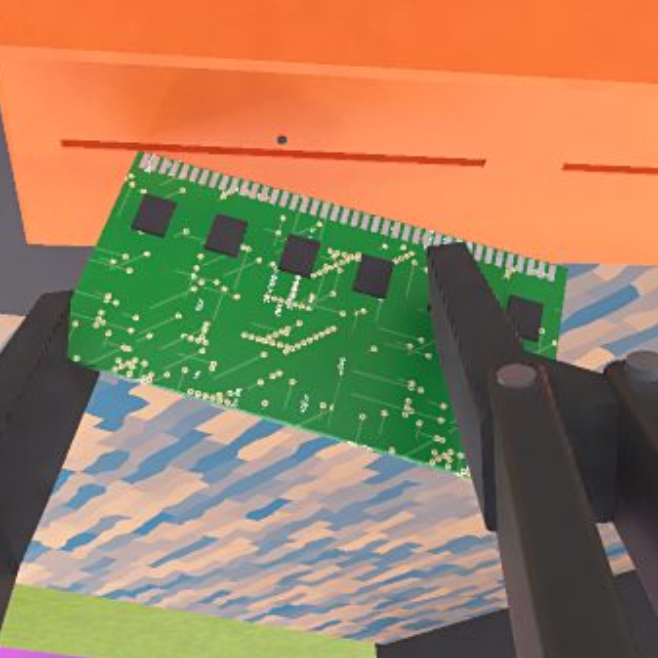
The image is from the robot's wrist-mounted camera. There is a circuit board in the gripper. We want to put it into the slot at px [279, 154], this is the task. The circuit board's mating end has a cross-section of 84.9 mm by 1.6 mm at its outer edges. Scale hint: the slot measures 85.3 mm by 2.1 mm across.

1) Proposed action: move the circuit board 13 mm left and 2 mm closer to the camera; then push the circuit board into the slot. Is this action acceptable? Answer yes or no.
No. Tilt the circuit board's rear end 18 degrees right and 3 degrees closer to the camera, pivoting on its leading end. Then make that move, and guide it straight in.
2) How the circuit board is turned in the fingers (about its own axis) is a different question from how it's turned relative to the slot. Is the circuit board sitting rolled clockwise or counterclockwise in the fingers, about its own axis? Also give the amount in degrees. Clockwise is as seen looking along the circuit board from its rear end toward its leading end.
13 degrees clockwise
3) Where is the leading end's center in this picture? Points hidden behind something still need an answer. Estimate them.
(349, 209)
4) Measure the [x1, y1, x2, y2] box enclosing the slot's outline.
[69, 140, 479, 167]
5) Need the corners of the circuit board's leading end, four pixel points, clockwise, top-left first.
(148, 152), (557, 264), (554, 268), (148, 157)
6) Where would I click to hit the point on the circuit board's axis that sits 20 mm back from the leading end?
(324, 296)
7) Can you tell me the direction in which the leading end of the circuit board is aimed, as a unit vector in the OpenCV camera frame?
[0.27, -0.84, 0.47]
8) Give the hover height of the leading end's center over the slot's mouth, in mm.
14
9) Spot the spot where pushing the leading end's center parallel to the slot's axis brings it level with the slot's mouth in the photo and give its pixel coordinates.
(342, 155)
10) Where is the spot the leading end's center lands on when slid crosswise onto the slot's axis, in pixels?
(282, 208)
